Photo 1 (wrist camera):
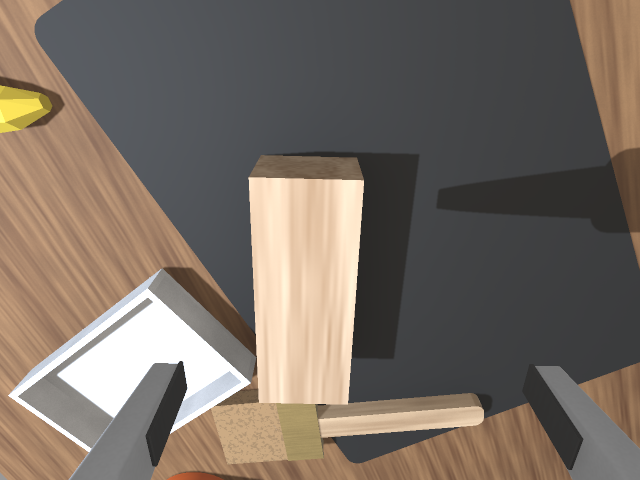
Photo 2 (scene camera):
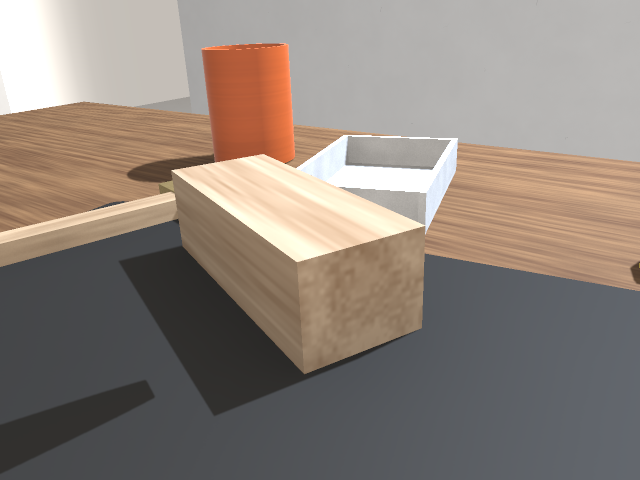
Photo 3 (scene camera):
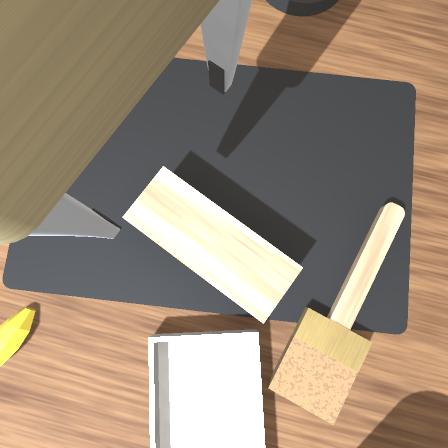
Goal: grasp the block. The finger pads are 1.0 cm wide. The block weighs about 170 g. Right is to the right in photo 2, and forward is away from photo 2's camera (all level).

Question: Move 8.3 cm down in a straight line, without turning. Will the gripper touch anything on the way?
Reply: No
